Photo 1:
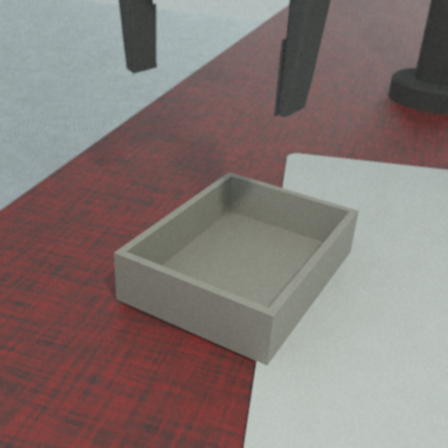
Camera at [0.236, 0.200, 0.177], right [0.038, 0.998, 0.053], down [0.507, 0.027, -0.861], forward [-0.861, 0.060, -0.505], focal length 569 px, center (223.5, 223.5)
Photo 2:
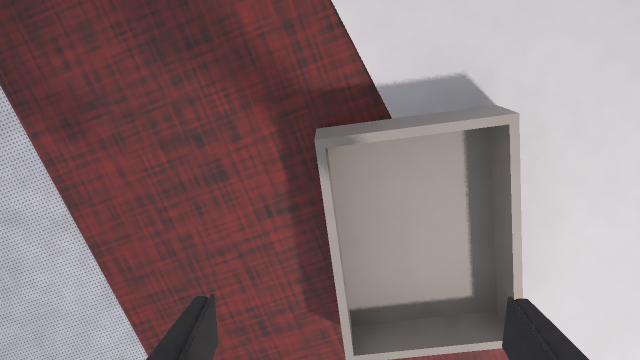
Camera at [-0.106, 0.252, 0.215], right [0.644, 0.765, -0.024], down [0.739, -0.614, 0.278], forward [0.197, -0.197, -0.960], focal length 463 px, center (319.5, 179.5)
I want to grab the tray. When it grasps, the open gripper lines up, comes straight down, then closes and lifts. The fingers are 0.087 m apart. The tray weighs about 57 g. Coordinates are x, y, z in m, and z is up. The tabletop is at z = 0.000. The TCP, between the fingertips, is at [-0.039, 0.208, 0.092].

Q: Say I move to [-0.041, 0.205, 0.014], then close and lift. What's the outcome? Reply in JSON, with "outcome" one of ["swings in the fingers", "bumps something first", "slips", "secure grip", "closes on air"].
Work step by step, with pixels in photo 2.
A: Open fingertips: [248, 224] and [435, 225]
Their height above the table: 0.014 m
Way in: clear.
The fingers overlap it by 0.013 m from their tips.
Width at the pads: 0.005 m
Once gripped, the pads press on it head-on.
Weight: about 57 g
Center of mass: [418, 233], 0.041 m horizontally from the middle of where it's gripped
The pads can hold that.
Answer: {"outcome": "secure grip"}
